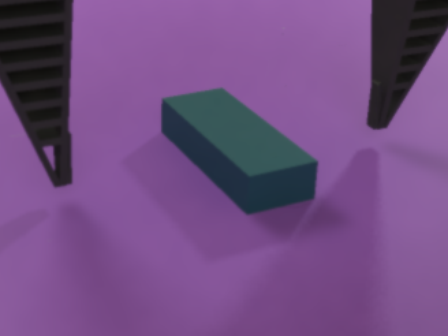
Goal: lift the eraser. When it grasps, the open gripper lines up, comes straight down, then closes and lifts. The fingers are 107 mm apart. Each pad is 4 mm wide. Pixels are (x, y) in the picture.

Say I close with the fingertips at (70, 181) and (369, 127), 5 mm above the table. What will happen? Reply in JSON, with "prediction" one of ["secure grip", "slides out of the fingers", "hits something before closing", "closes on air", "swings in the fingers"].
{"prediction": "secure grip"}
